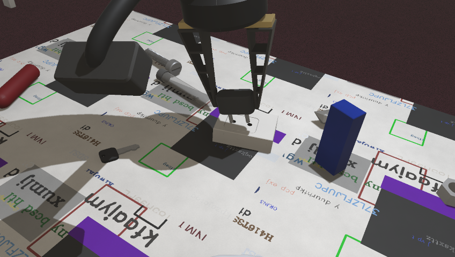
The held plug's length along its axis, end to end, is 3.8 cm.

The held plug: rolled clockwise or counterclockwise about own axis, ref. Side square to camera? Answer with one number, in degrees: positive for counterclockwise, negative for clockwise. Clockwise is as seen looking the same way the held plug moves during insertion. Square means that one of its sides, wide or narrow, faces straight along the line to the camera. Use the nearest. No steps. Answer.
-20.1
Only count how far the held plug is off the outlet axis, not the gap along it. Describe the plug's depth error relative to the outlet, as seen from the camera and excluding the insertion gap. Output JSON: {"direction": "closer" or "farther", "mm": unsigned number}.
{"direction": "closer", "mm": 11}
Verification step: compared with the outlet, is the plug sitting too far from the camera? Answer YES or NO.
NO
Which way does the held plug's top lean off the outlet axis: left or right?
Left
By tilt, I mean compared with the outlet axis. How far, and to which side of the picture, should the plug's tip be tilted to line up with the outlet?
14.3° to the left
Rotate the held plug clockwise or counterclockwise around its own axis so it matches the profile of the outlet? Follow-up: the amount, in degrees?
1.4 degrees counterclockwise
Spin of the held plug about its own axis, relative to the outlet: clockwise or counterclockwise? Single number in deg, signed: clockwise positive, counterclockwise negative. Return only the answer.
1.4
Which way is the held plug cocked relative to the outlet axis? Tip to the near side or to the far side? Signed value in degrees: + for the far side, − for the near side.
-2.0
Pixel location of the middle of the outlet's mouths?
(241, 123)
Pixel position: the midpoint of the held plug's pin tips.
(239, 122)
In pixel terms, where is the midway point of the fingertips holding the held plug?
(236, 106)
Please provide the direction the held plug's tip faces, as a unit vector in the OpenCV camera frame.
[0.18, 0.80, 0.57]
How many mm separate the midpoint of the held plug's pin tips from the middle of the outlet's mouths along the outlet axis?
9 mm
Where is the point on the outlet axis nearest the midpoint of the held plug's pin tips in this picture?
(242, 116)
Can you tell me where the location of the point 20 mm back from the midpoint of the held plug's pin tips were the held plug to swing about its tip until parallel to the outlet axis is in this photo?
(241, 107)
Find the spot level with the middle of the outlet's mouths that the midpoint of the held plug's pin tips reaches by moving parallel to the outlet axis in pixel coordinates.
(239, 128)
